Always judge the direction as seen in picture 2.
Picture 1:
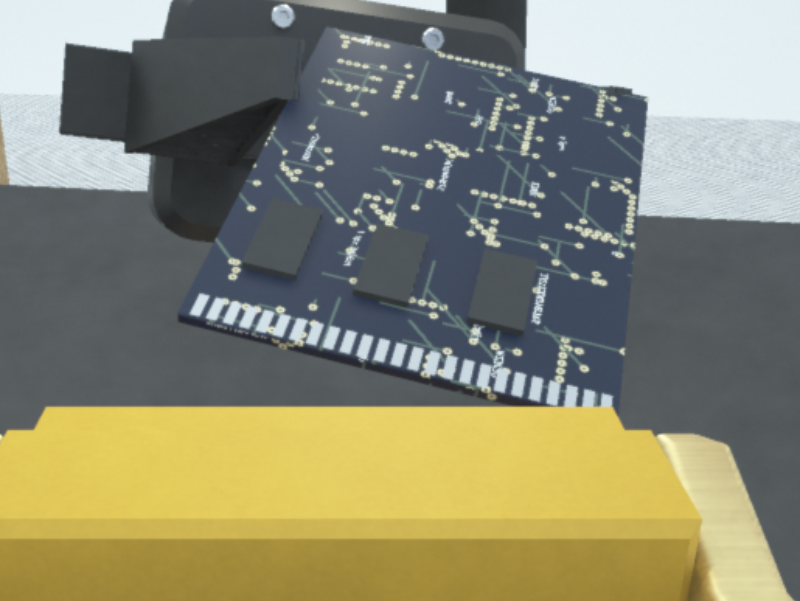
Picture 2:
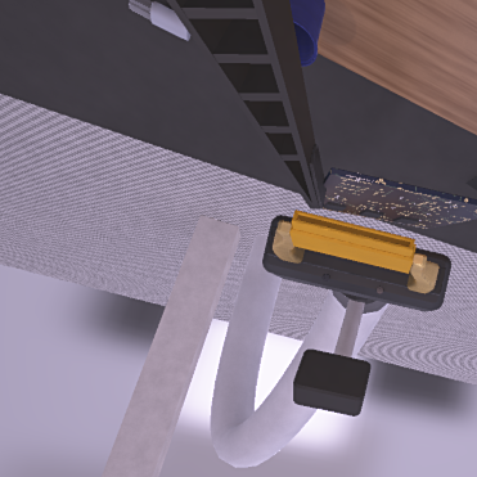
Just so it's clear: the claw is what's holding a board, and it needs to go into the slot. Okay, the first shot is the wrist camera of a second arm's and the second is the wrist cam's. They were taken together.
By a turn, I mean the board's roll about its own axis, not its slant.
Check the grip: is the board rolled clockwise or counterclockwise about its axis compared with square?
Clockwise
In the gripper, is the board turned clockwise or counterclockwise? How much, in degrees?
Clockwise, 7 degrees
